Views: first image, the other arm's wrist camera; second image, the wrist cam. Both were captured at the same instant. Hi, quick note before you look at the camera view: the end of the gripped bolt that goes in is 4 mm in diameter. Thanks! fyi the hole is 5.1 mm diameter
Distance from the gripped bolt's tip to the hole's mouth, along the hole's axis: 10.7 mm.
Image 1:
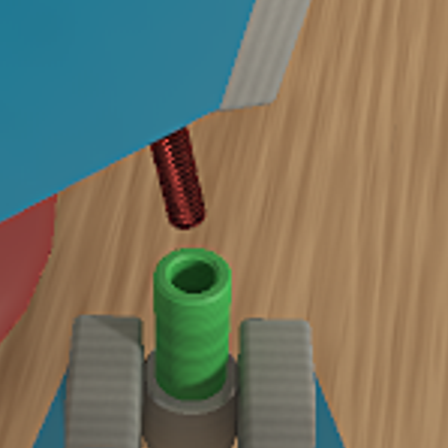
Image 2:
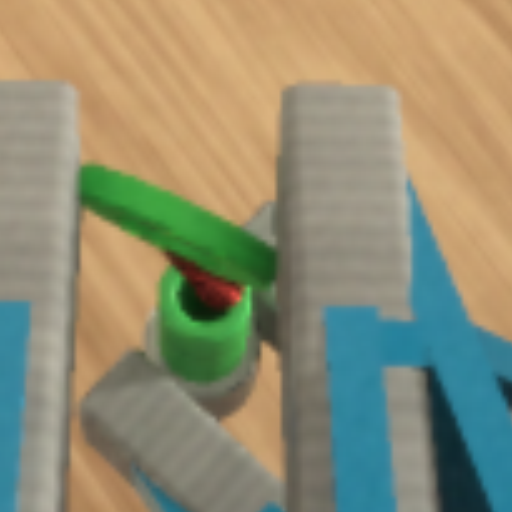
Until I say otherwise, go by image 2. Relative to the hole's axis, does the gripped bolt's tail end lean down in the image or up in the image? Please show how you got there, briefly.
Tip at x=222, y=285
30 mm back along its center line: x=171, y=221
If it were straight, that would be at x=231, y=173
The difference has a component of 45.7 px down in the image
At about 13.67 px/mm, that's 45.7 / 13.67 = 3.3 mm
Its tail end leans asin(3.3 / 30) = 6° that way, so its tip points up in the image
Final answer: down
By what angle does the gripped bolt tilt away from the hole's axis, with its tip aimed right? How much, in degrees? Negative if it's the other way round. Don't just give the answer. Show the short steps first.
Tip at x=222, y=285
30 mm back along its center line: x=171, y=221
If it were straight, that would be at x=231, y=173
The difference has a component of 61.5 px left
At about 14.15 px/mm, that's 61.5 / 14.15 = 4.3 mm
Its tail end leans asin(4.3 / 30) = 8° that way, so its tip points right
Final answer: +8
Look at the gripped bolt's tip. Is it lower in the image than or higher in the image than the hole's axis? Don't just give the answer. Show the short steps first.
Tip at x=222, y=285, hole at x=204, y=294
Gap along the axis ≈ 10.7 mm
Pushed straight in, it lands at x=219, y=318
Its miss has a component of 24.0 px down in the image
Scale that way ≈ 11.13 px/mm
Offset = 24.0 / 11.13 = 2.2 mm
Final answer: lower
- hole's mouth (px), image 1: x=192, y=273
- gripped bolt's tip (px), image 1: x=187, y=217
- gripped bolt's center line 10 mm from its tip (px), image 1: x=169, y=140
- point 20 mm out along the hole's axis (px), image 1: x=195, y=130
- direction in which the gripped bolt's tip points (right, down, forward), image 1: [0.19, 0.76, 0.62]
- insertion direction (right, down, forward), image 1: [0.01, 0.75, 0.66]
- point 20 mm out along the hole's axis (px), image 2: x=208, y=228
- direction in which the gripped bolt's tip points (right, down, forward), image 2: [0.17, 0.34, 0.92]
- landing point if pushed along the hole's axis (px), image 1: x=186, y=290
